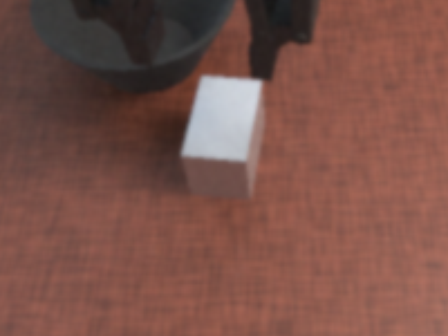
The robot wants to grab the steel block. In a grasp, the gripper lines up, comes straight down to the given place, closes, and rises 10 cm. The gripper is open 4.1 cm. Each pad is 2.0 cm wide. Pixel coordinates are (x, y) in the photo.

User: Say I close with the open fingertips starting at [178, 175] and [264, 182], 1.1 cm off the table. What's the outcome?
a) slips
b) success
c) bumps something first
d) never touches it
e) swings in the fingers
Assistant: b
